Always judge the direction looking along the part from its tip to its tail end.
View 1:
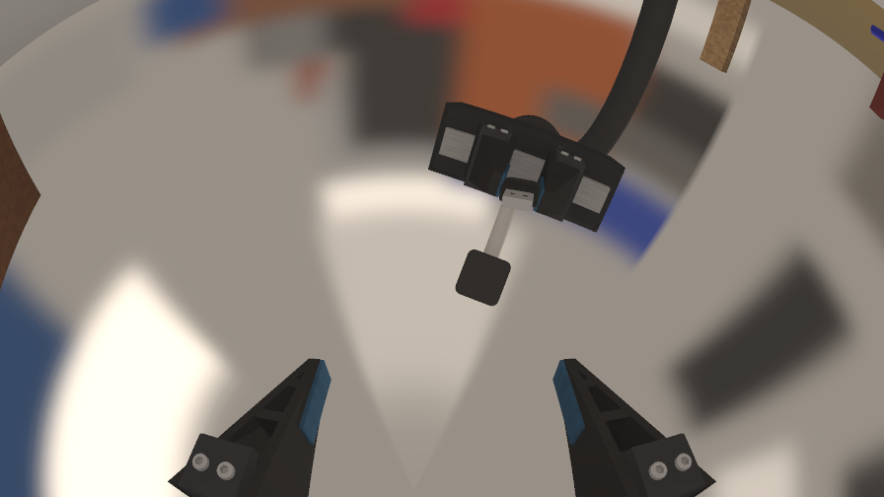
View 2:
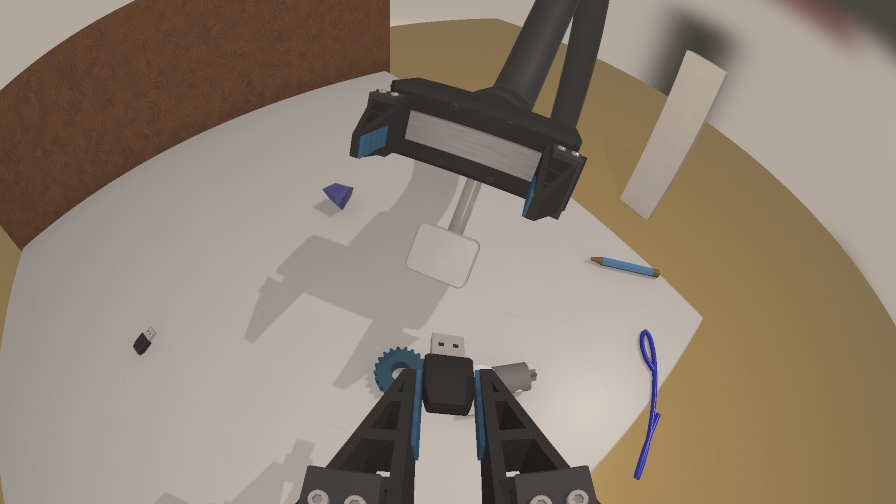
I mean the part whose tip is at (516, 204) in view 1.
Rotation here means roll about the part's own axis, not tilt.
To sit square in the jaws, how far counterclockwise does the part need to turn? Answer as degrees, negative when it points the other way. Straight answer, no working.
-11
